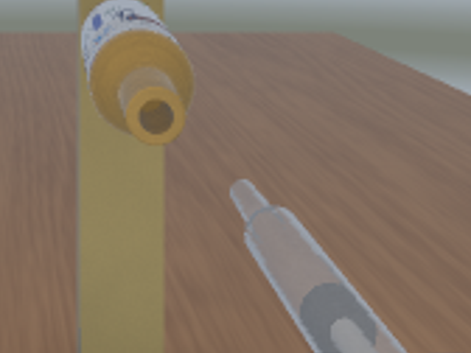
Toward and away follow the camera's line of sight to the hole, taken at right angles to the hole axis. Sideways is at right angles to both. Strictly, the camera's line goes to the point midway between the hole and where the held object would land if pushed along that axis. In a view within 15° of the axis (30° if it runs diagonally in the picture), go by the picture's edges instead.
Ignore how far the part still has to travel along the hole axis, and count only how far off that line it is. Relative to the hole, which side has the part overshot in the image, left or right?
Right

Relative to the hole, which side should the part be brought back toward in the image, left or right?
Left

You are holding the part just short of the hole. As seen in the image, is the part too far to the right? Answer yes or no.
Yes

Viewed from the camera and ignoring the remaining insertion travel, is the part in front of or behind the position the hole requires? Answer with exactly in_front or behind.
behind

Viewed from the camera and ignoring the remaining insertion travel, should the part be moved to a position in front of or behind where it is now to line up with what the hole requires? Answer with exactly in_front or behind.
in_front

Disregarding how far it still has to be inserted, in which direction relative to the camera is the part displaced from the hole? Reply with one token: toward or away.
away

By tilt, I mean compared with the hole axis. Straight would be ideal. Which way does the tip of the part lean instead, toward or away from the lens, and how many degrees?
Toward the lens, 2°

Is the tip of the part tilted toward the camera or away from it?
toward

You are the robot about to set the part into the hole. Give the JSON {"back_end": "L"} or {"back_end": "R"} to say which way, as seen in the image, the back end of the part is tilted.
{"back_end": "R"}
